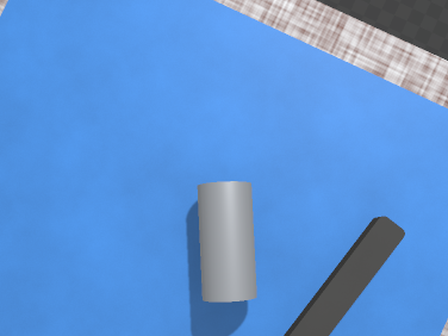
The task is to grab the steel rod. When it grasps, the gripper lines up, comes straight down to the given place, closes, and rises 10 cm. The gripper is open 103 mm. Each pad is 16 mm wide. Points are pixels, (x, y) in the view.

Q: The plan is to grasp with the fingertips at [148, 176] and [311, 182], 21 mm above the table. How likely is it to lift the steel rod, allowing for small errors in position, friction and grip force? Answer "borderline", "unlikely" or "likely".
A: borderline
